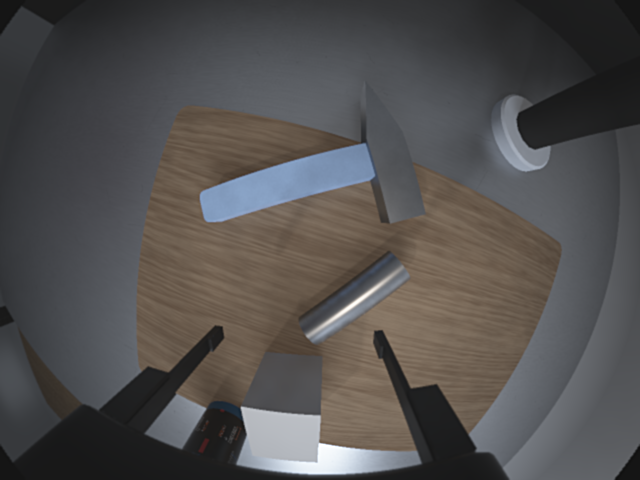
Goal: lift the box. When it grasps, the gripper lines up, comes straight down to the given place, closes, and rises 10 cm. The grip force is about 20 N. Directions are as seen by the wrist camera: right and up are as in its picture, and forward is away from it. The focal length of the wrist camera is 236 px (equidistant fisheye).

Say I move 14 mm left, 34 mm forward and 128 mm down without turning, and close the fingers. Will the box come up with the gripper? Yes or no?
Yes

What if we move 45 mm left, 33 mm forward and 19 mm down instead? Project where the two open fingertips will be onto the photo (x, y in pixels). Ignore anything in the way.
[195, 333] and [307, 343]

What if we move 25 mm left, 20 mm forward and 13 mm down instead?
[206, 334] and [333, 343]
